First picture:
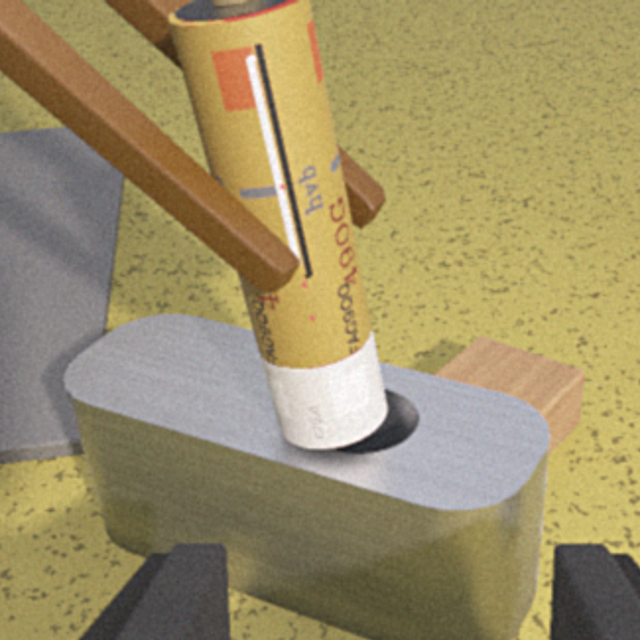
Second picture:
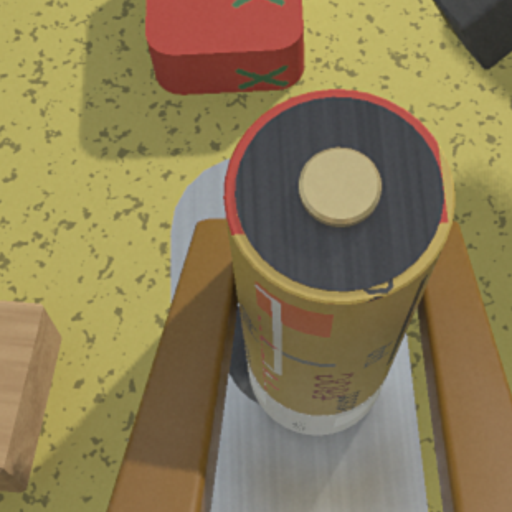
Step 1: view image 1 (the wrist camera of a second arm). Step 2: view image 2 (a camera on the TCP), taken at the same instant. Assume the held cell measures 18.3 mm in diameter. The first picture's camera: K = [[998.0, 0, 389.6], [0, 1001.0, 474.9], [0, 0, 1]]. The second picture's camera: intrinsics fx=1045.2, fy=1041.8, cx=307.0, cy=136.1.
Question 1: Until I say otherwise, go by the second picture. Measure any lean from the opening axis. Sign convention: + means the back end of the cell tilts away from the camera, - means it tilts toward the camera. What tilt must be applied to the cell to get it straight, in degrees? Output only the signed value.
+7
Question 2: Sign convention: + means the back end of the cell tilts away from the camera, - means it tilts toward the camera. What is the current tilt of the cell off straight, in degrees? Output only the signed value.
-7
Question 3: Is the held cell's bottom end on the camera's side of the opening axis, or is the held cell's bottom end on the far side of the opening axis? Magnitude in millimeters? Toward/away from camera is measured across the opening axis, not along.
Camera's side, 3.8 mm
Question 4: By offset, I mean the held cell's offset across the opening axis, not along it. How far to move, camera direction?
3.8 mm away from the camera.
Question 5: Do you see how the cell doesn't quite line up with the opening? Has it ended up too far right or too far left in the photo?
It's ended up too far right.
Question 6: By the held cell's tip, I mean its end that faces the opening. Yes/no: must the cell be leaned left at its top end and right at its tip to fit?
yes
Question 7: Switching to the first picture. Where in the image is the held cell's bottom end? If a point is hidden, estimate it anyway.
(333, 417)
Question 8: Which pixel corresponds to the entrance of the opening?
(362, 419)
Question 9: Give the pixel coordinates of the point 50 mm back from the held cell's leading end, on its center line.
(264, 118)
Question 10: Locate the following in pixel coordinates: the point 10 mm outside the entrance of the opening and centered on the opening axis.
(359, 369)
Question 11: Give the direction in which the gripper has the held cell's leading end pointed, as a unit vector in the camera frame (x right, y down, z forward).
[0.16, 0.79, 0.60]
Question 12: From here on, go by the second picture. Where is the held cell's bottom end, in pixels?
(316, 366)
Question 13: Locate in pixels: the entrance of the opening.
(292, 344)
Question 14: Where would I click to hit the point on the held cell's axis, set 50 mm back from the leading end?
(331, 250)
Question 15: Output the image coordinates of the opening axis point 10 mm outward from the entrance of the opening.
(290, 316)
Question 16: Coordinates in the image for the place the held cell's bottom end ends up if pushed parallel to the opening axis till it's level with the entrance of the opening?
(316, 369)
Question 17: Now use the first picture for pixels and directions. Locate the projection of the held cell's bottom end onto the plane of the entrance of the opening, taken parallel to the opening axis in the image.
(333, 423)
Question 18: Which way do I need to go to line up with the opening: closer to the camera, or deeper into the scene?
Deeper into the scene.
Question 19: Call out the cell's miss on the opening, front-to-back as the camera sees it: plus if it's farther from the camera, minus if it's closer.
-0.7 mm
